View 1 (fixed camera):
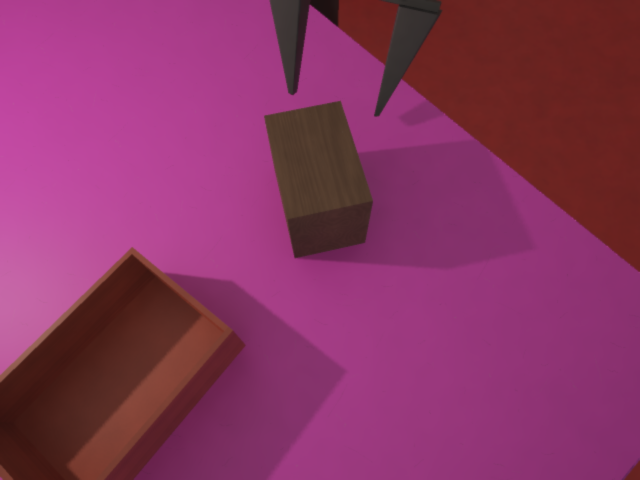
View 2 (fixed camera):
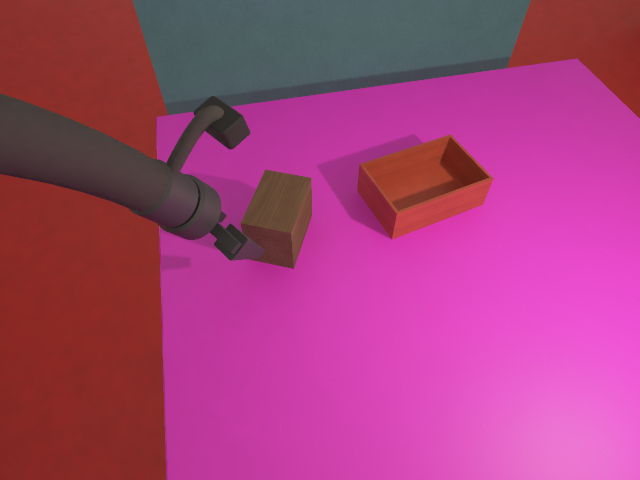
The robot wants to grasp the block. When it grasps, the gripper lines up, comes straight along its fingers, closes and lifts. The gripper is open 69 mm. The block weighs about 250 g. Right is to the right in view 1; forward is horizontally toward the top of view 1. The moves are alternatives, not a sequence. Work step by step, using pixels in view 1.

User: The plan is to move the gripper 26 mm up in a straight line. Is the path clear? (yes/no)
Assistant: Path of the gripper's tip: [334, 103] to [335, 80]
Height above the table: 61 mm to 87 mm
Nothing is in the way.
Answer: yes

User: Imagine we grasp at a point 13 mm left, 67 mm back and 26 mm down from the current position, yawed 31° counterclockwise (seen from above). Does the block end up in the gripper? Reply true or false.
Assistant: Open fingertips: [277, 198] and [360, 183]
Their height above the table: 36 mm
Way in: clear.
The fingers overlap it by 47 mm from their tips.
Width at the pads: 61 mm
Once gripped, the pads press on it head-on.
Weight: about 250 g
Center of mass: [316, 182]
The pads can hold that.
Answer: true

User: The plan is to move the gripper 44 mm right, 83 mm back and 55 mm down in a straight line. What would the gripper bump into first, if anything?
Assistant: Path of the gripper's tip: [334, 103] to [386, 223]
Height above the table: 61 mm to 6 mm
After 28 mm, a finger hits the block at [307, 126].
Answer: The block

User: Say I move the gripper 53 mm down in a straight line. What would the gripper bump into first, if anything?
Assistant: Path of the gripper's tip: [334, 103] to [333, 143]
Height above the table: 61 mm to 8 mm
Nothing is in the way.
Answer: Nothing

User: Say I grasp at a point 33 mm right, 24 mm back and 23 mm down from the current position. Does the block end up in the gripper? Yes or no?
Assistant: Open fingertips: [334, 133] and [413, 154]
Their height above the table: 38 mm
Way in: a finger hits the block at [336, 114].
Answer: No

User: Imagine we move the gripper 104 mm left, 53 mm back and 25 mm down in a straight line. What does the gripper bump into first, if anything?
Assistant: Path of the gripper's tip: [334, 103] to [209, 177]
Height above the table: 61 mm to 36 mm
After 25 mm, a finger hits the block at [346, 131].
Answer: The block

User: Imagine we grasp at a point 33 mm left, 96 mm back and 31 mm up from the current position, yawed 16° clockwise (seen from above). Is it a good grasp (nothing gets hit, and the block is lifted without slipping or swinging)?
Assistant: Open fingertips: [248, 161] and [330, 211]
Their height above the table: 92 mm
Way in: clear.
Between the pads: nothing. They close 18 mm short of it.
Answer: No.

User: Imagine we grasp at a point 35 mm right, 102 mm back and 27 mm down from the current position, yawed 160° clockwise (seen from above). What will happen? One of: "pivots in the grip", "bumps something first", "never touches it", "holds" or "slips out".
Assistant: Open fingertips: [336, 230] and [425, 228]
Their height above the table: 34 mm
Way in: a finger hits the block at [332, 224].
Answer: bumps something first
